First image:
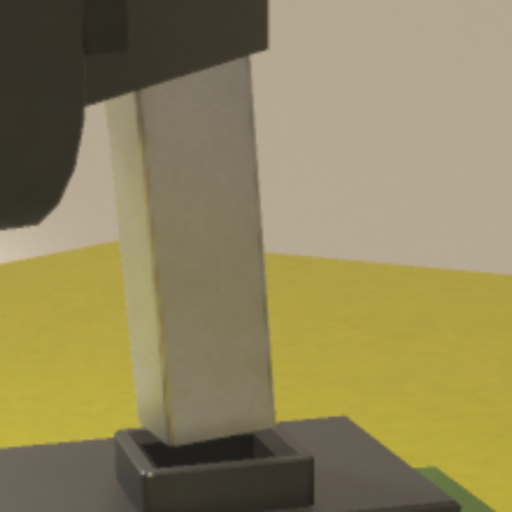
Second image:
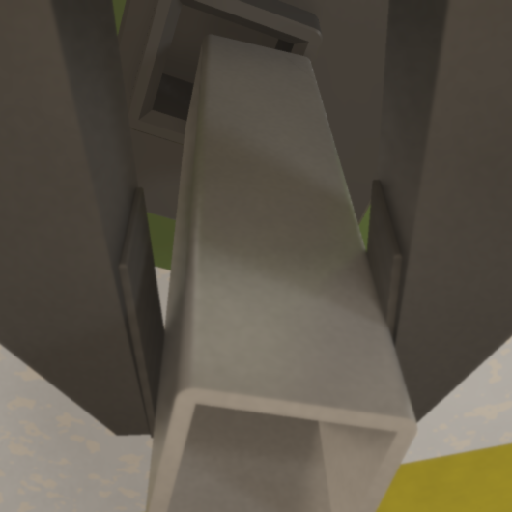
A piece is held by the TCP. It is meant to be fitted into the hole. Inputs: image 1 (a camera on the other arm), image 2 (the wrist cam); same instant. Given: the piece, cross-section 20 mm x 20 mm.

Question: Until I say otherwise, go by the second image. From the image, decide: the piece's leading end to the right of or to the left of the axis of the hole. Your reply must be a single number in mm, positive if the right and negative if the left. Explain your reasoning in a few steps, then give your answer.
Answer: Tip at (246, 98), hole at (220, 82)
Gap along the axis ≈ 2.1 mm
Pushed straight in, it lands at (246, 93)
Its miss has a component of 25.8 px to the right
Scale that way ≈ 5.35 px/mm
Offset = 25.8 / 5.35 = 4.8 mm
So: +4.8
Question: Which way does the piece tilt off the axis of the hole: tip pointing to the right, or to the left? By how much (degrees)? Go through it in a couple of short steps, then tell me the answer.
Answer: Tip at (246, 98)
50 mm back along its center line: (256, 242)
If it were straight, that would be at (249, 259)
The difference has a component of 6.9 px to the right
At about 7.62 px/mm, that's 6.9 / 7.62 = 0.9 mm
Its rear end leans asin(0.9 / 50) = 1° that way, so its tip points to the left
So: Left, 1°
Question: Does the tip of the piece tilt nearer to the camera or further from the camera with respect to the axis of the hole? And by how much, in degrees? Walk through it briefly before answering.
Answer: Tip at (246, 98)
50 mm back along its center line: (256, 242)
If it were straight, that would be at (249, 259)
The difference has a component of 17.5 px nearer to the camera
At about 6.16 px/mm, that's 17.5 / 6.16 = 2.8 mm
Its rear end leans asin(2.8 / 50) = 3° that way, so its tip points further from the camera
So: Further, 3°
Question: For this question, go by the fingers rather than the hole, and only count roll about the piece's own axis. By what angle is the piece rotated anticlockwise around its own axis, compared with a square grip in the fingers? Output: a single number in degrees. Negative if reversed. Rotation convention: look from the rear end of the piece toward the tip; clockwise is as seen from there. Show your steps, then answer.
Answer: Across its tip, its midline runs from (193, 86) to (298, 109)
Square in the fingers, that would run from (192, 100) to (300, 96)
So it's rolled about 15° clockwise
So: -15
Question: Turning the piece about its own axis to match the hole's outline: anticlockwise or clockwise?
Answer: Clockwise
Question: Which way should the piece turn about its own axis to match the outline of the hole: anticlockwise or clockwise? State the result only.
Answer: Clockwise
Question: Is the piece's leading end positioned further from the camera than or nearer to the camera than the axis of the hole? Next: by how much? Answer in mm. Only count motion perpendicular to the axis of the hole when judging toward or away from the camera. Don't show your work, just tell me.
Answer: Further, 2.1 mm
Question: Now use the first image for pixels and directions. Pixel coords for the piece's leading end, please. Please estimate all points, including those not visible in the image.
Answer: (205, 423)
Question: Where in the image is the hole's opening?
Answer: (210, 442)
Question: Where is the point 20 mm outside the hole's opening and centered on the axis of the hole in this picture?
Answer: (207, 329)
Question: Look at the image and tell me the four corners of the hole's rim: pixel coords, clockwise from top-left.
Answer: (139, 433), (253, 422), (284, 452), (163, 464)
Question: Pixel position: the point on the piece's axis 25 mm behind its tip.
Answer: (193, 283)
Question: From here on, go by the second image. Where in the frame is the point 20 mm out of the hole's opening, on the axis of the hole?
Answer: (218, 132)
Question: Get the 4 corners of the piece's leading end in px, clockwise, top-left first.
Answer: (204, 32), (313, 58), (284, 157), (183, 136)
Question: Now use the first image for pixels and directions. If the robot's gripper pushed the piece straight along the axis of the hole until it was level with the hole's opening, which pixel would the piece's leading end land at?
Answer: (206, 435)
